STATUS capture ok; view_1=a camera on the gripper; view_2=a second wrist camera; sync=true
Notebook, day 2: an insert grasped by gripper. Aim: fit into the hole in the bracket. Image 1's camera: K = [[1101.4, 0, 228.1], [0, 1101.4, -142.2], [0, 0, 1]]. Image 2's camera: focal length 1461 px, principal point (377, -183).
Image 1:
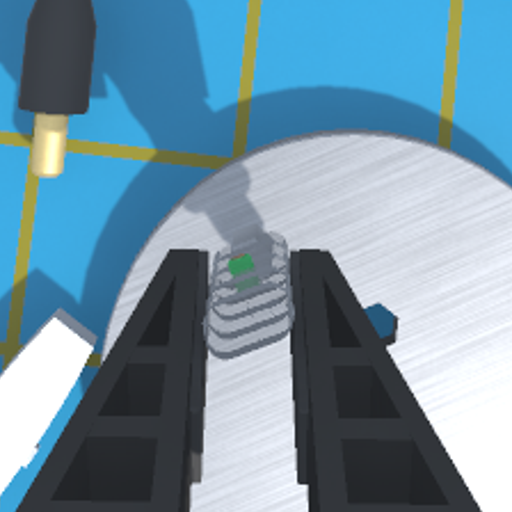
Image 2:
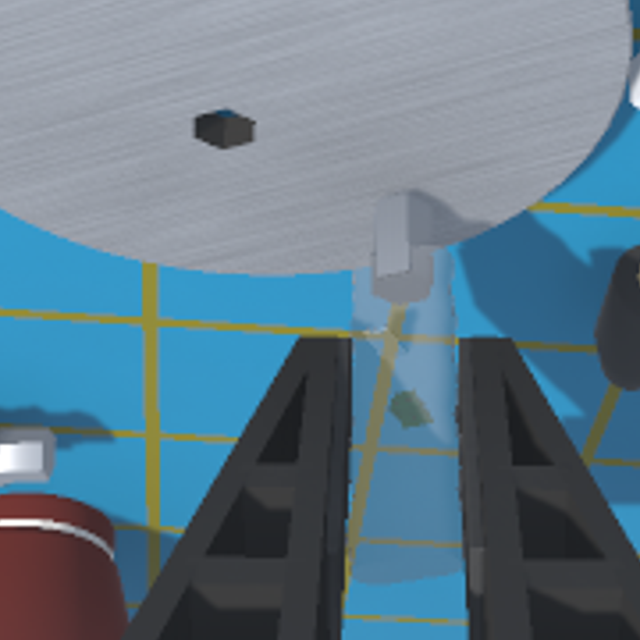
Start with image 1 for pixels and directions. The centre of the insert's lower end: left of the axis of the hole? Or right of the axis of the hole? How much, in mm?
left, 17 mm

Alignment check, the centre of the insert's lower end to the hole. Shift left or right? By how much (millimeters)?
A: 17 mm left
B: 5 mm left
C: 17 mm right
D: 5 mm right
C

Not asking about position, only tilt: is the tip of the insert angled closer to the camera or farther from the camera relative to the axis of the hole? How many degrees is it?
0 deg

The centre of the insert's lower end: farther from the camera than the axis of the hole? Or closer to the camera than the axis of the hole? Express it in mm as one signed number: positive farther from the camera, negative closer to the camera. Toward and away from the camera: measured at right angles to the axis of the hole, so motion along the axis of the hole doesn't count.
-17

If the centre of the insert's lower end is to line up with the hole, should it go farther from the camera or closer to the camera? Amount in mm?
farther, 17 mm

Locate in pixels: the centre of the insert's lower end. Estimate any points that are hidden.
(251, 246)

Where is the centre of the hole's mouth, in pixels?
(376, 327)

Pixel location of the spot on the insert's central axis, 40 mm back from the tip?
(248, 325)

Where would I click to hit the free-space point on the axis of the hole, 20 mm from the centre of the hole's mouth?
(391, 371)

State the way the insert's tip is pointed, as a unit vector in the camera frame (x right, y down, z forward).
[0.03, 0.10, 0.99]

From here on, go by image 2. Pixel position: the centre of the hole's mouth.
(224, 129)

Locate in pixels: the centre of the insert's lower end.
(401, 210)

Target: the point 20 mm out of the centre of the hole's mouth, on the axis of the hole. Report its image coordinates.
(206, 285)

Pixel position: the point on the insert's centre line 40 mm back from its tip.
(406, 554)

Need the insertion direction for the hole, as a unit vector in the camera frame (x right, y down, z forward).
[0.01, -0.66, 0.75]

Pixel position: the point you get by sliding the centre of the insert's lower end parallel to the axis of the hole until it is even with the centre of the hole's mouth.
(401, 196)

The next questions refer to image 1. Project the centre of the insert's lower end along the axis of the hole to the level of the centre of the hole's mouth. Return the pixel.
(251, 243)

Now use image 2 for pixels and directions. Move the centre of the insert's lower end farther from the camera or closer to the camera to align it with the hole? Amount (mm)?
closer, 12 mm

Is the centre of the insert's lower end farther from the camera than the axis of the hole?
yes
